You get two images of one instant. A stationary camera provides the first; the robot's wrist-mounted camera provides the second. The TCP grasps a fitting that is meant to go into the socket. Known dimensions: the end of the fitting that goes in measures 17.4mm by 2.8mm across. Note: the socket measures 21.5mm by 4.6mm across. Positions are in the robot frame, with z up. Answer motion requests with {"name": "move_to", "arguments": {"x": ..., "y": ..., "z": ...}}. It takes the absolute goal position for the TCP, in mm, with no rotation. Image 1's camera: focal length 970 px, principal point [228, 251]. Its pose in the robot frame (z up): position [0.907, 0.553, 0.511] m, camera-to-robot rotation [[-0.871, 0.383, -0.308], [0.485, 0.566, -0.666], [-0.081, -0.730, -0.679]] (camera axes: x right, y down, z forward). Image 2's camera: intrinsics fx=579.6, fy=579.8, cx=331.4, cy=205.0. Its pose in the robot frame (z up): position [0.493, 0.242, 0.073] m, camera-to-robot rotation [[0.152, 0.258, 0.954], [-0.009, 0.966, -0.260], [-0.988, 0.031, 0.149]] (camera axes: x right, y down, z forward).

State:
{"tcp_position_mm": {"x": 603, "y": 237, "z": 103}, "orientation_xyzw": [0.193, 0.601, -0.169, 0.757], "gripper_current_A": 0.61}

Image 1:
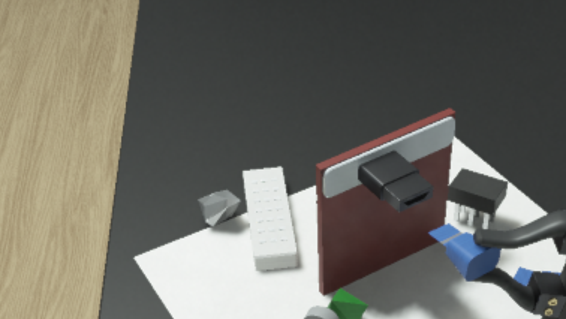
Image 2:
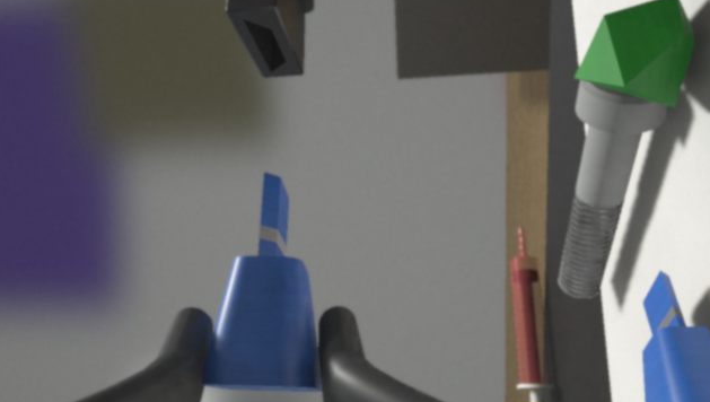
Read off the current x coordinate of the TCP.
603

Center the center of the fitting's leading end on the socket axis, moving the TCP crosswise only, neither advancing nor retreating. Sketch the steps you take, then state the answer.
Now at {"x": 603, "y": 237, "z": 103}
Move by {"x": -5, "y": 0, "z": 2}
x: 603 - 5 = 598
y: 237 + 0 = 237
z: 103 + 2 = 105
Answer: {"name": "move_to", "arguments": {"x": 598, "y": 237, "z": 105}}

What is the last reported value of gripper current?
0.61 A
